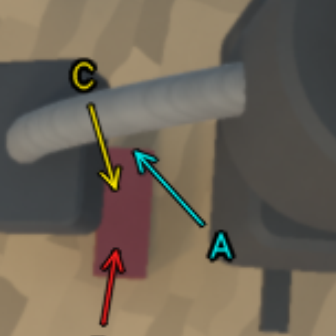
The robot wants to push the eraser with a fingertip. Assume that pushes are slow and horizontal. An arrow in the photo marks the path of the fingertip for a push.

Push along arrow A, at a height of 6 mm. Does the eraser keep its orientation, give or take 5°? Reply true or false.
false
